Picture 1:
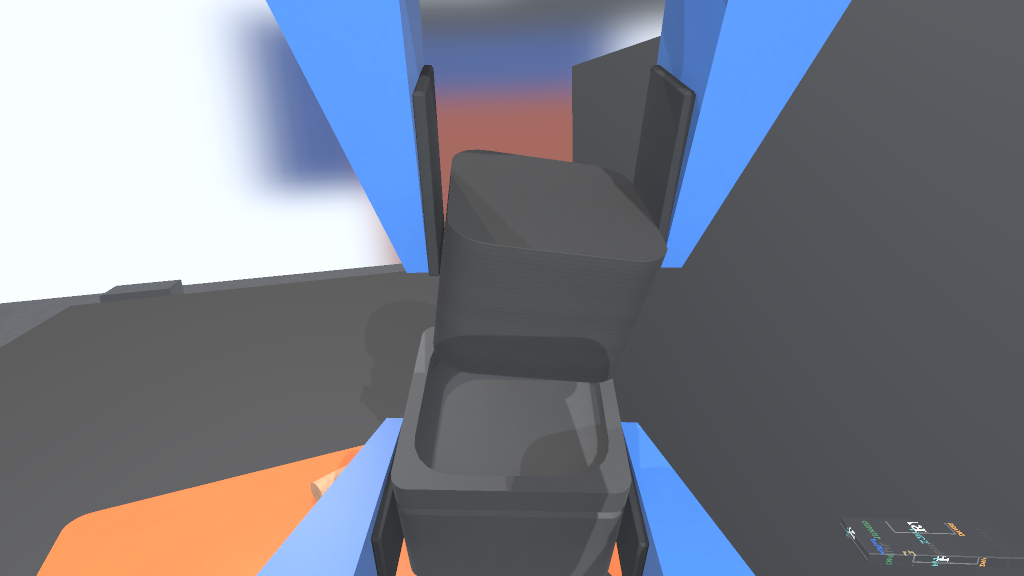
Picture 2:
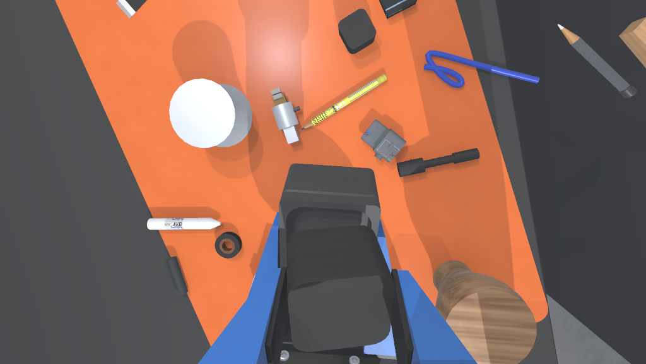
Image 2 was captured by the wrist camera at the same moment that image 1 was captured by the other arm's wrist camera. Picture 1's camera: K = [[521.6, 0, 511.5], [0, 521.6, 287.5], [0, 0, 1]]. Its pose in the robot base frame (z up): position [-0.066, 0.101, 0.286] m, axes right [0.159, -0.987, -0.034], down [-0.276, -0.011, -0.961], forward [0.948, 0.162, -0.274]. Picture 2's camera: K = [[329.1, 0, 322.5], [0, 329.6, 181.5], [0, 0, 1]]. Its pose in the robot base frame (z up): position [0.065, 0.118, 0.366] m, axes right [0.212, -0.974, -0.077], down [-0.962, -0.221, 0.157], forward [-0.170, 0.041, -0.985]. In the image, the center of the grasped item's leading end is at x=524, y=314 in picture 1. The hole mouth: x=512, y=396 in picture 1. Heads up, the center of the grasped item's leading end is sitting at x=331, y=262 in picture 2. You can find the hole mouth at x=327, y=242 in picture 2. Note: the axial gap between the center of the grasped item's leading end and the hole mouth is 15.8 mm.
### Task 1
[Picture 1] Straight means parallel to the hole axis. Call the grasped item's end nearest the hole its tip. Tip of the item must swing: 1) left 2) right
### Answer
2
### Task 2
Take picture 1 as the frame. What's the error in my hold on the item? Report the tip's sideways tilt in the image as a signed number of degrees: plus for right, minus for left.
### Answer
-9°
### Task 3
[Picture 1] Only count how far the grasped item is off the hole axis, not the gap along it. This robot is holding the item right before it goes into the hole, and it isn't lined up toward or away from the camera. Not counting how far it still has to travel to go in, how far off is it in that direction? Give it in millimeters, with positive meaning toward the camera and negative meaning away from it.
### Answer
-4.9 mm
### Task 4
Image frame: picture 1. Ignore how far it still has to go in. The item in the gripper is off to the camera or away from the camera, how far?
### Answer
Away from the camera, 4.9 mm.
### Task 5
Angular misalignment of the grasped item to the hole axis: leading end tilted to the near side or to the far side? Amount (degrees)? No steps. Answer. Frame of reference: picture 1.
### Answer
Near side, 1°
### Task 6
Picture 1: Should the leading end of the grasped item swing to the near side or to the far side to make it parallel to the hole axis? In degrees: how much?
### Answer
Far side, 1°
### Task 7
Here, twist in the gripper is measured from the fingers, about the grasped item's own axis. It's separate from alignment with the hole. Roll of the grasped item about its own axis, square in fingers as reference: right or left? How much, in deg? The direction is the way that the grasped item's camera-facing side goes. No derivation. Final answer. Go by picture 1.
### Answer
0°
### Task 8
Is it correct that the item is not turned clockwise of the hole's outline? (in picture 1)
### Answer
Yes
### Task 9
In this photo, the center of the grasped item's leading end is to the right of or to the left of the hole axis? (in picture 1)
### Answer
Right
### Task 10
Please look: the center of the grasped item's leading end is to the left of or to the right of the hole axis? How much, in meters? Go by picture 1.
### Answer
Right, 0.0017 m
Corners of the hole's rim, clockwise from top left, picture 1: x=434, y=334, x=592, y=337, x=614, y=478, x=407, y=474
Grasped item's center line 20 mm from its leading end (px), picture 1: x=547, y=214
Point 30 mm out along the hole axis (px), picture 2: x=324, y=304
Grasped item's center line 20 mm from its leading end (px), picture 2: x=340, y=308
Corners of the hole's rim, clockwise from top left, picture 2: x=285, y=205, x=373, y=211, x=364, y=275, x=286, y=269
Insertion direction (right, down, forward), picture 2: [0.05, -0.50, 0.86]
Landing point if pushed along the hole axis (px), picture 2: x=332, y=233
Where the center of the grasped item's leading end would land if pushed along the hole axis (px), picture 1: x=522, y=377
